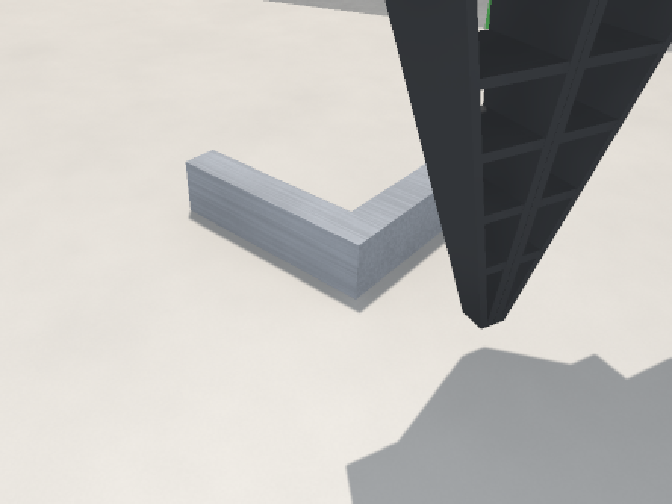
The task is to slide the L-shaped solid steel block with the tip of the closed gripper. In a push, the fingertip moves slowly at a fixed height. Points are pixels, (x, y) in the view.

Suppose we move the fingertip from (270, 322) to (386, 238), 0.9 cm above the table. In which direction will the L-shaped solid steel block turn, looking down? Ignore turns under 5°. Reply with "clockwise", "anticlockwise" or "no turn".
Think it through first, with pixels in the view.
In the view, it goes mostly right.
The center of mass is at (335, 214).
The push's line passes below the center of mass.
Pushing right, below the center of mass, turns it counterclockwise.
Answer: anticlockwise
